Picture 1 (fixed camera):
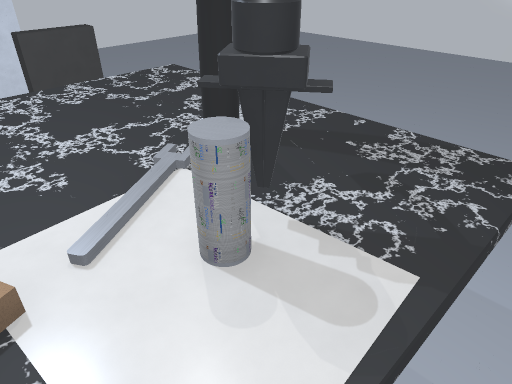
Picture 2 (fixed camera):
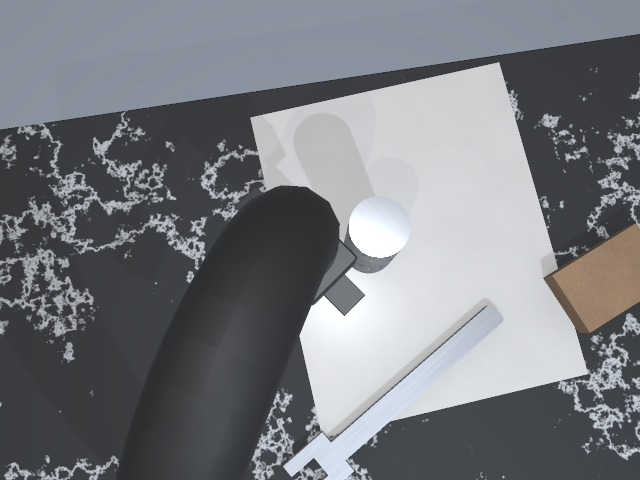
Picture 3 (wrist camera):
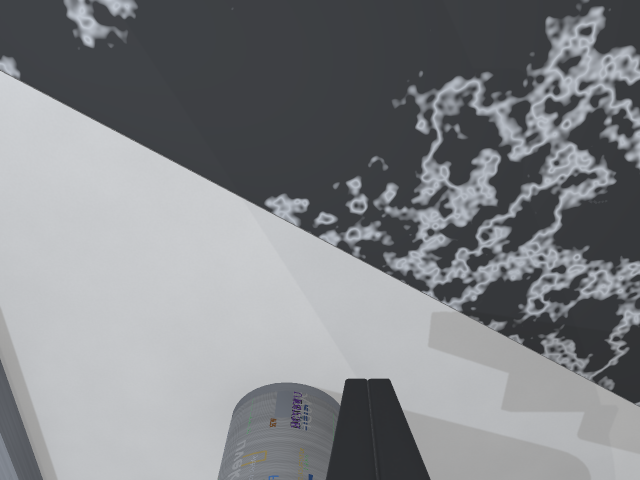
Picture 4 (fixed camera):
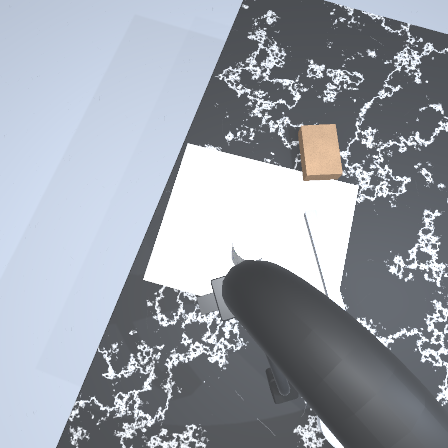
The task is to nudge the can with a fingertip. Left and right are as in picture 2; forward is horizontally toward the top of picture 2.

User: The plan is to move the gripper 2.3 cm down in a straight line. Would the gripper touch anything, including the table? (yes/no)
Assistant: no
